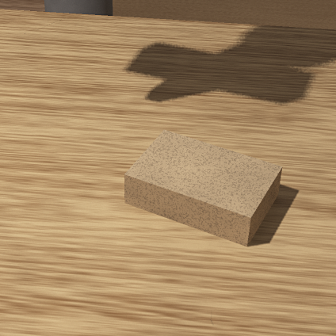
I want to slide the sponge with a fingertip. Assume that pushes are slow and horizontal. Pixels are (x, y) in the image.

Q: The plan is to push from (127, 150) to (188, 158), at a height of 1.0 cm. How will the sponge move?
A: It slides, and turns clockwise by about 20° (seen from above).
